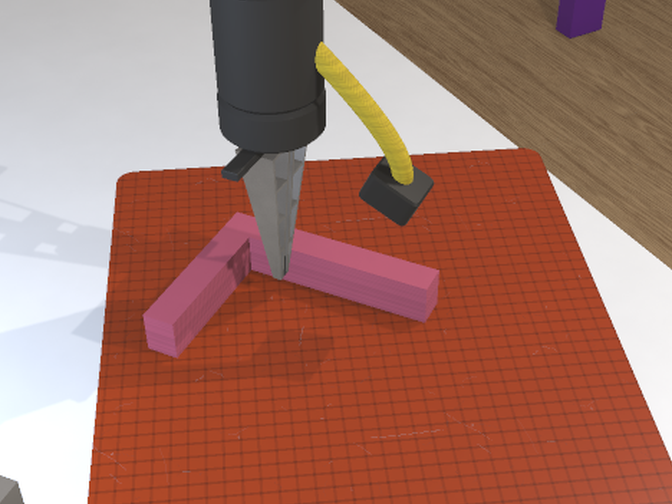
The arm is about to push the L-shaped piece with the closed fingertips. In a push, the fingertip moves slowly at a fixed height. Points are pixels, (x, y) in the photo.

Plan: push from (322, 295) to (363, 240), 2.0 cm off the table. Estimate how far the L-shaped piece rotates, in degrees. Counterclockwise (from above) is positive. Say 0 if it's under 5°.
26

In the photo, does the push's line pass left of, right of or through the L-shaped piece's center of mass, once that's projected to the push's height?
Right of it

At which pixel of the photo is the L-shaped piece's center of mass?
(278, 275)

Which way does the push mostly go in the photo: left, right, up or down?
up
